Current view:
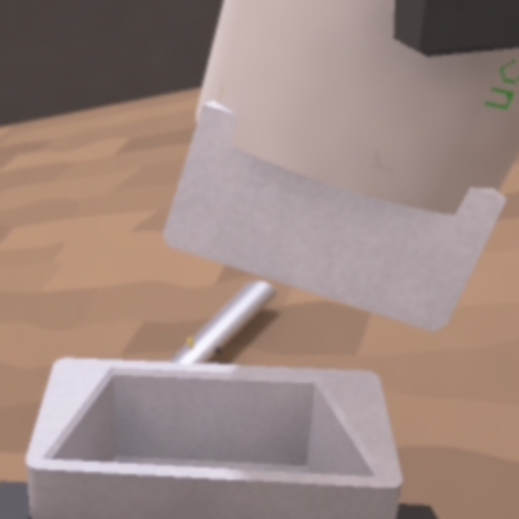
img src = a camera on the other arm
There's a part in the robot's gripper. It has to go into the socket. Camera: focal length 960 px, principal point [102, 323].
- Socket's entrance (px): [211, 416]
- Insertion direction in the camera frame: [0.03, 0.86, 0.51]
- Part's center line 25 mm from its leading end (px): [386, 41]
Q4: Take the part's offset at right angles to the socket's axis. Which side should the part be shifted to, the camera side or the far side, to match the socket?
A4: The camera side, 14.6 mm.
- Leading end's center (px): [299, 265]
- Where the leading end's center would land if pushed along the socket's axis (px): [292, 347]
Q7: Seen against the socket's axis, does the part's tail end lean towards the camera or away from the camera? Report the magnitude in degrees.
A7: Away, 7°
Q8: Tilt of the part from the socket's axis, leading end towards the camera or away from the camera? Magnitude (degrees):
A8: Towards, 7°
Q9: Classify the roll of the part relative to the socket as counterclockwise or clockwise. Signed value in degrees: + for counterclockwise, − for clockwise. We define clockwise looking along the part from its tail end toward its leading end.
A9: -5
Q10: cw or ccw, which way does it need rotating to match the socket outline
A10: ccw
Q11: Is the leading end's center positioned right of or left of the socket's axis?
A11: Right
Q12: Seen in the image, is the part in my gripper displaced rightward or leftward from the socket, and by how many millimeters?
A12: Rightward, 8.3 mm
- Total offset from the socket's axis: 1.68 cm
